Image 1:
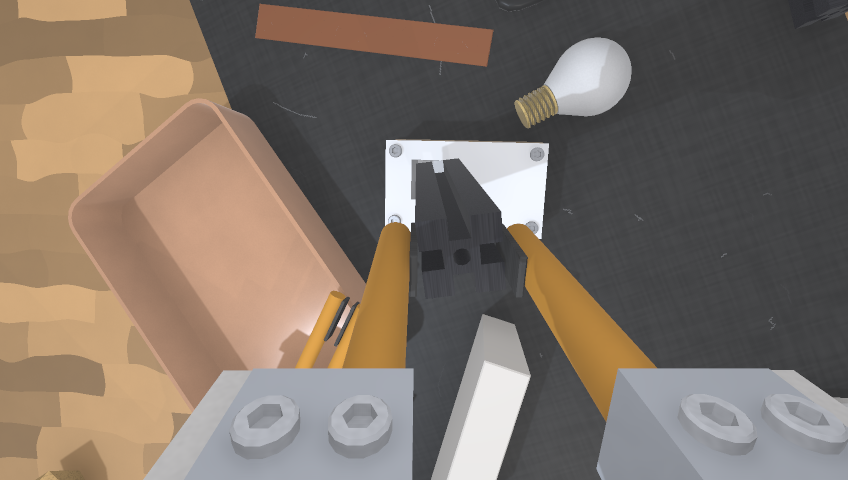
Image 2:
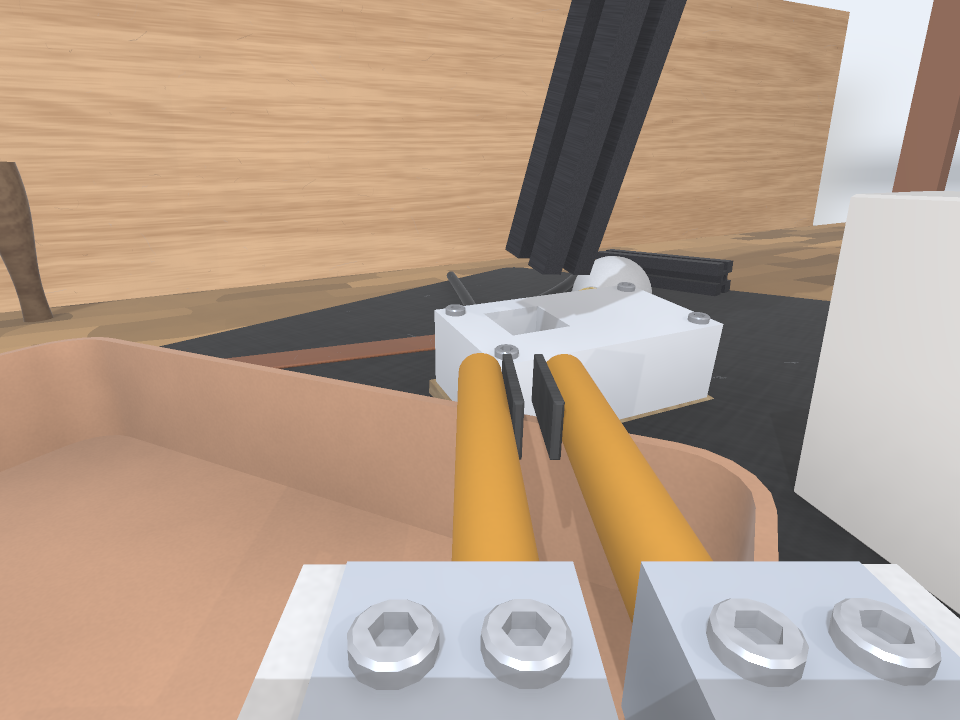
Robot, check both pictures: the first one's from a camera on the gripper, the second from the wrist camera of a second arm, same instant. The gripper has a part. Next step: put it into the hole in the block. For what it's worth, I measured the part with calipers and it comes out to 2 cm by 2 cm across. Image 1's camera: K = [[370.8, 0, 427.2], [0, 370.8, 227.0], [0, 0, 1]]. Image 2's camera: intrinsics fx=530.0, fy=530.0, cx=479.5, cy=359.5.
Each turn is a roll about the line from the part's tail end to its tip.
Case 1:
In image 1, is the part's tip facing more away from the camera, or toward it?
Away

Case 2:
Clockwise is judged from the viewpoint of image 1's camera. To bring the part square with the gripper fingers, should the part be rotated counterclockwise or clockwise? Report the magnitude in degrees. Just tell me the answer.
Clockwise, 8°
